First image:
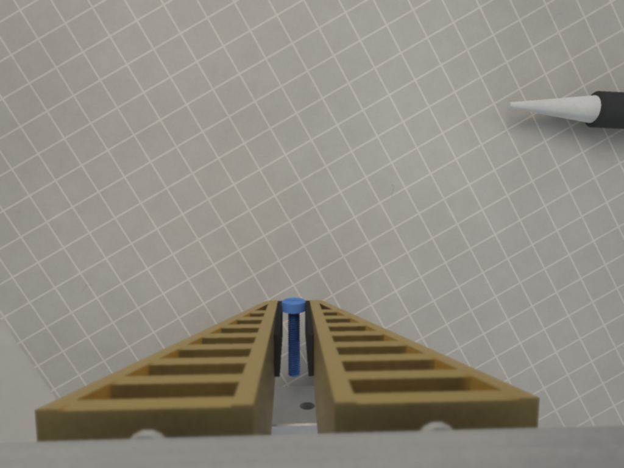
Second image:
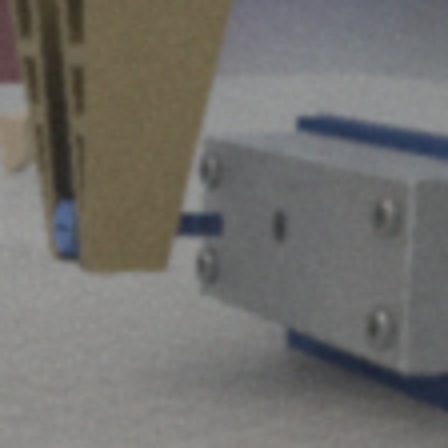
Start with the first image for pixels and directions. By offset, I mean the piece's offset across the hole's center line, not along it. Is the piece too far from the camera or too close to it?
Too close to the camera, by 1 mm.

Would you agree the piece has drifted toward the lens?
Yes

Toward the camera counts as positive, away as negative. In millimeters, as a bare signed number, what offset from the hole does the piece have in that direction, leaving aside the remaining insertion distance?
1

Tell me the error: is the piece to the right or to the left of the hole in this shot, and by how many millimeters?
To the left, 4 millimeters
